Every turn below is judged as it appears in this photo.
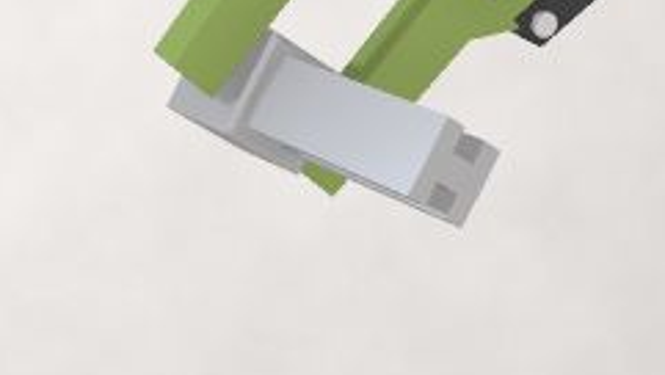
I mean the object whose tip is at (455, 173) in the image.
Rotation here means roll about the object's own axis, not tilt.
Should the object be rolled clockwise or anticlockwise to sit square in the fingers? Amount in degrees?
Clockwise, 8°
